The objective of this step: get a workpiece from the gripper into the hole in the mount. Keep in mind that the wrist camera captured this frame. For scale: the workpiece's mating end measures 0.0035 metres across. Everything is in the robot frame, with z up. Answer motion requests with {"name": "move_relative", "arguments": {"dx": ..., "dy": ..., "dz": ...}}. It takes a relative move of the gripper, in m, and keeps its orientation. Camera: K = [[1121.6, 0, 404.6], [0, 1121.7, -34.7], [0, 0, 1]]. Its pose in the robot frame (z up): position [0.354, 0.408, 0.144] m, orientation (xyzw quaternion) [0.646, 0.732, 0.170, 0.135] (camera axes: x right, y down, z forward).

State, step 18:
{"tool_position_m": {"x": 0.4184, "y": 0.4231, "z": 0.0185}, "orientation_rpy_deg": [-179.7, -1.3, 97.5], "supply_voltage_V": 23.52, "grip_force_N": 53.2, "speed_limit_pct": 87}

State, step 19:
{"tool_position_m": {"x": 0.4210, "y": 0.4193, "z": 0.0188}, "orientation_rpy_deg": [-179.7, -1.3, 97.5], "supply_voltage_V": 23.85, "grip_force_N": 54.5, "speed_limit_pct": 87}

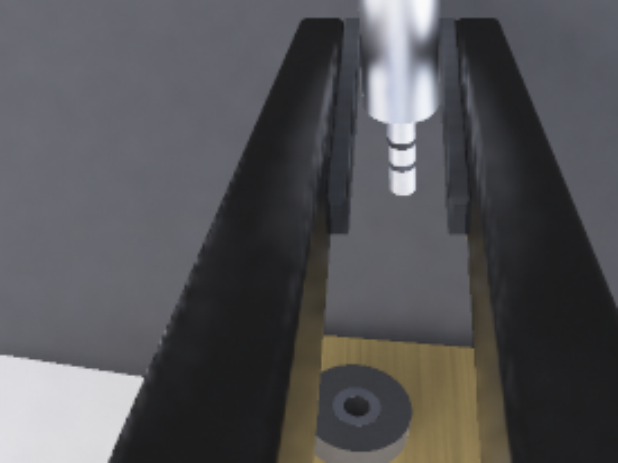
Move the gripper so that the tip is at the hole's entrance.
{"name": "move_relative", "arguments": {"dx": 0.0408, "dy": -0.0016, "dz": -0.0015}}
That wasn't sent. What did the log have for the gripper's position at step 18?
{"x": 0.4184, "y": 0.4231, "z": 0.0185}
